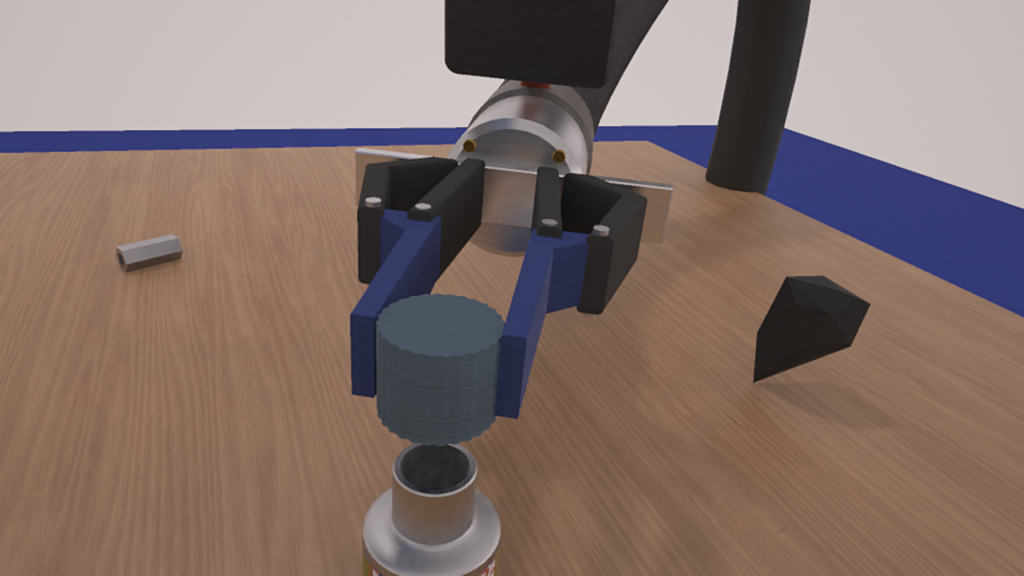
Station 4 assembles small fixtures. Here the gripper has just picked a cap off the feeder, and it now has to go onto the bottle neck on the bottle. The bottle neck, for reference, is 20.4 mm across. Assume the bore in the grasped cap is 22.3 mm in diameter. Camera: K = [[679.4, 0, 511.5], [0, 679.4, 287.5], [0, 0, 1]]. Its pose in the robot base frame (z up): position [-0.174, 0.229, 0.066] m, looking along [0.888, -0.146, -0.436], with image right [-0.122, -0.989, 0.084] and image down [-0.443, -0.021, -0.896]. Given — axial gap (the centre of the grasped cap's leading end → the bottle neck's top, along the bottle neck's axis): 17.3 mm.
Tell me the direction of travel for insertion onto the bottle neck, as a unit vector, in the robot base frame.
[0.00, 0.00, -1.00]

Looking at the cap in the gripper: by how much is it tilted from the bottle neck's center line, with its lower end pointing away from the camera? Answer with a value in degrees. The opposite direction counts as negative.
0

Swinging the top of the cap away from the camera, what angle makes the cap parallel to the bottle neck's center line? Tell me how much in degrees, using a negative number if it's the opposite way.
0

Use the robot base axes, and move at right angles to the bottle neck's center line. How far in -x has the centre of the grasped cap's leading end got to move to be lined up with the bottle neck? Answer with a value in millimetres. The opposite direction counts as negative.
0.0

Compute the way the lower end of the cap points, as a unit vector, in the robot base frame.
[0.00, 0.00, -1.00]
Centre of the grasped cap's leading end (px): (437, 406)
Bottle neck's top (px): (435, 465)
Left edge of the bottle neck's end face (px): (394, 464)
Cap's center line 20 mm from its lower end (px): (441, 331)
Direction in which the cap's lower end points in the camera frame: [-0.08, 0.90, 0.44]
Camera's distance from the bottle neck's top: 17.1 cm
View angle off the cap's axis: 54 degrees
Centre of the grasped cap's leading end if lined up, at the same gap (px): (437, 406)
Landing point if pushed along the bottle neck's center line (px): (435, 465)
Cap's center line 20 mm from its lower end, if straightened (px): (441, 331)
